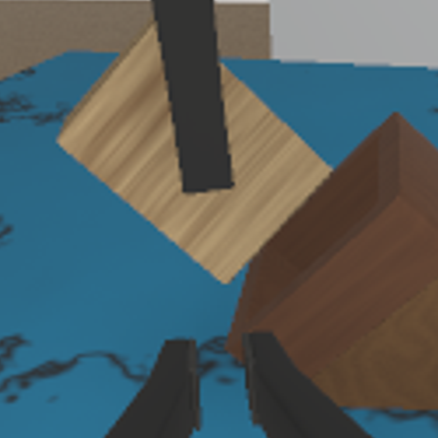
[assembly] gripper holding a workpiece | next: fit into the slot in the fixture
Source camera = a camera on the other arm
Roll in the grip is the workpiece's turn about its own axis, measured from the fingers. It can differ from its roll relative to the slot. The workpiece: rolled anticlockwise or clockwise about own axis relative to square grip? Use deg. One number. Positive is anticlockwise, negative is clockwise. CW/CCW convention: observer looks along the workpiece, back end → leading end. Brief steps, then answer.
Across its leading end, its midline runs from (219, 262) to (314, 160)
Square in the fingers, that would run from (219, 262) to (314, 160)
So it's rolled about 0°
Final answer: 0
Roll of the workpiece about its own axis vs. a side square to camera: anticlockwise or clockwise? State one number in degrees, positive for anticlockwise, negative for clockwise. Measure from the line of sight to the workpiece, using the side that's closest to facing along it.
-3
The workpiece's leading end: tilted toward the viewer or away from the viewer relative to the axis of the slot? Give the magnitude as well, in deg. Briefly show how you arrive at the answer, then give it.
If it were straight, the workpiece would be seen about 79° from end-on
It's seen about 74° from end-on
Its back end leans 79 - 74 = 5° toward the viewer, so its leading end points away from the viewer
Final answer: 5° away
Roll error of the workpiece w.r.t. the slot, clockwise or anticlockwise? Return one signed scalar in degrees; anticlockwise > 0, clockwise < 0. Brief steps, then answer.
Across its leading end, its midline runs from (219, 262) to (314, 160)
Matched to the slot, that would run from (219, 253) to (316, 167)
So it's rolled about 20° anticlockwise
Final answer: 20
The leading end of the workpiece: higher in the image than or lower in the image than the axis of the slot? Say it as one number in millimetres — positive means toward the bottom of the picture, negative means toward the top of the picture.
4.6
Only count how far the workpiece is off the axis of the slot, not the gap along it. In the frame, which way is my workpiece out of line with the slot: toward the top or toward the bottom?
bottom
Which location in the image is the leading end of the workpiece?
(266, 212)
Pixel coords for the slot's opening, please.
(314, 225)
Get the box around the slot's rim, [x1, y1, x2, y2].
[243, 133, 379, 325]
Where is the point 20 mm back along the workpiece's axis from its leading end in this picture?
(199, 151)
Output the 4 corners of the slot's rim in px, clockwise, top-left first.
(266, 242), (379, 133), (377, 204), (243, 325)
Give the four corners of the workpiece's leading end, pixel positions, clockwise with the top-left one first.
(299, 148), (331, 173), (228, 283), (211, 244)
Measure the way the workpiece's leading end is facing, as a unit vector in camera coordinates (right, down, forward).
[0.73, 0.61, 0.32]
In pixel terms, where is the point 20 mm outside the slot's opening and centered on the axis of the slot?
(246, 166)
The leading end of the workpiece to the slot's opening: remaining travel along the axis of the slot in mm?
9.7 mm
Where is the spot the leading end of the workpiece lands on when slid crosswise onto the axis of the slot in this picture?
(281, 197)
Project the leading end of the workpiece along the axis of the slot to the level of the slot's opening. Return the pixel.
(298, 240)
